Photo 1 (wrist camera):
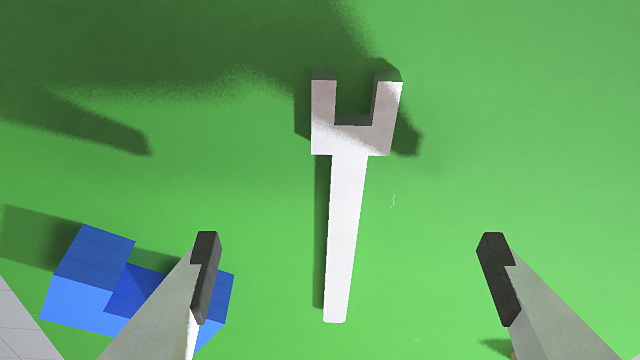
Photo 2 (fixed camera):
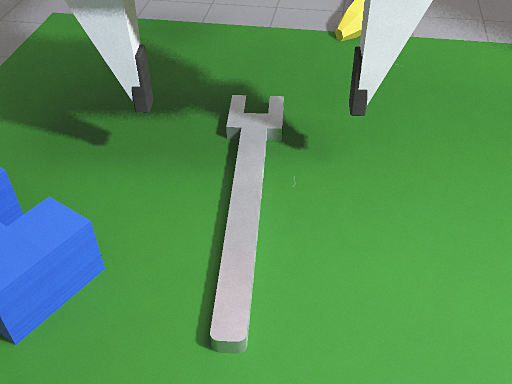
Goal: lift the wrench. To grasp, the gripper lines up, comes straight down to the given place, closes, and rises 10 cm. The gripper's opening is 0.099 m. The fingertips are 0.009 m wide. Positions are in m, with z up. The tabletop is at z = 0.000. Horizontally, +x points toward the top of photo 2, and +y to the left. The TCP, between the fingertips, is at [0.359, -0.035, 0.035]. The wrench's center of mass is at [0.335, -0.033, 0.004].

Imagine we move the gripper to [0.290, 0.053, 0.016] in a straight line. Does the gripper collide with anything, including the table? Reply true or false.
true
